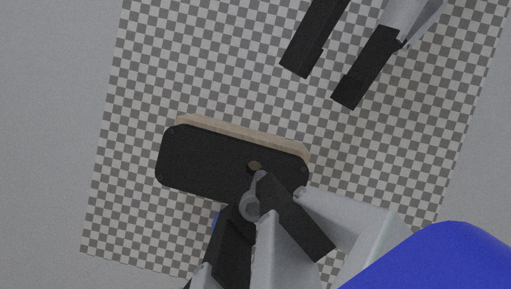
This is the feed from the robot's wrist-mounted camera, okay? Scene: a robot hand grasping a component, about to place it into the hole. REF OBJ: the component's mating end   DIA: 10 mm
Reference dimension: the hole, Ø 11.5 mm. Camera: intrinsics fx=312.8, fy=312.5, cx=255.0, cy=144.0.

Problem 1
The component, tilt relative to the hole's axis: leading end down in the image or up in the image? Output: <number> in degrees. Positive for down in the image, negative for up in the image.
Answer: -4.8
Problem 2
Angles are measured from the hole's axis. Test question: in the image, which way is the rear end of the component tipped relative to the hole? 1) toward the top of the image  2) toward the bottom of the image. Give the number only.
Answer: 2
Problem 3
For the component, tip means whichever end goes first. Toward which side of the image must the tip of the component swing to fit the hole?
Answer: Left
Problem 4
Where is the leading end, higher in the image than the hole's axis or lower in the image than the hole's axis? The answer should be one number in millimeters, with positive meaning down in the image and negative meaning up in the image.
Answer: 2.9
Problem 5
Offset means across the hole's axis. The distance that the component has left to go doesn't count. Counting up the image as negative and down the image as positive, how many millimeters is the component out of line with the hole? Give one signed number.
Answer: +2.9 mm
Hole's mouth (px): (253, 168)
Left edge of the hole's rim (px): (246, 168)
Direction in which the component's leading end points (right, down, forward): [0.10, -0.22, 0.97]
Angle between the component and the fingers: 5.5°
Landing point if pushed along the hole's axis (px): (261, 172)
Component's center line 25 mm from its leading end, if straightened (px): (260, 186)
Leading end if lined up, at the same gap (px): (253, 172)
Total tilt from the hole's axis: 5.6°
